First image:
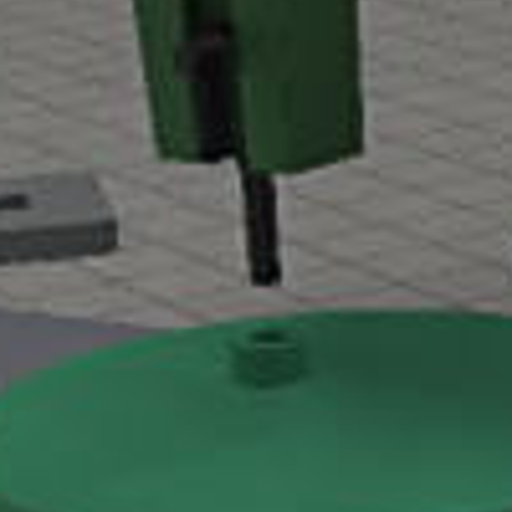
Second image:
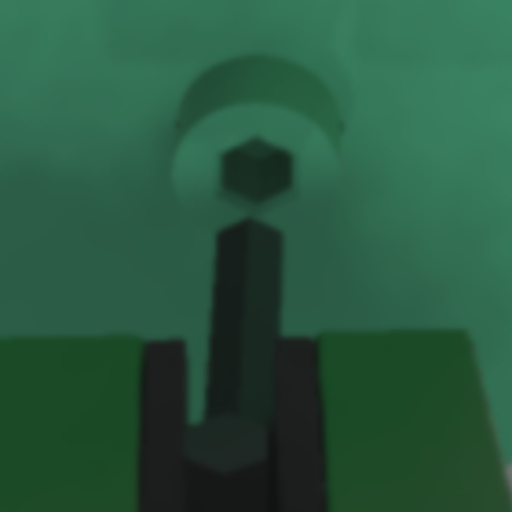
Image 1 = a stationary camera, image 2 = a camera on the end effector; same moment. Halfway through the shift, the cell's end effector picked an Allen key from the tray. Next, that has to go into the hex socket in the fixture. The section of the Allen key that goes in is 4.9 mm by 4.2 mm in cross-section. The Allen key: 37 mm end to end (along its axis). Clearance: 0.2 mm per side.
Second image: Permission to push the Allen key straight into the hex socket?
Yes. It's lined up and straight, so guide it straight in.
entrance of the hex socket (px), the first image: x=268, y=337
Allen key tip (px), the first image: x=265, y=283
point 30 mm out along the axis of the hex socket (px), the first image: x=253, y=131
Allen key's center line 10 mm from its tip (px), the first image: x=260, y=215
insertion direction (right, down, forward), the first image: [0.04, 0.95, 0.31]
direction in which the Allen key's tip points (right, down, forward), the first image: [0.04, 0.95, 0.31]
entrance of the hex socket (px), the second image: x=256, y=175
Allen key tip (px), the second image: x=250, y=245
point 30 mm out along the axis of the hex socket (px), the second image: x=243, y=473
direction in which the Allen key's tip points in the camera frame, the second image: [0.05, -0.39, 0.92]
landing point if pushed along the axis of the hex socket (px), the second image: x=253, y=175
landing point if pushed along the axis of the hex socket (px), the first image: x=269, y=337
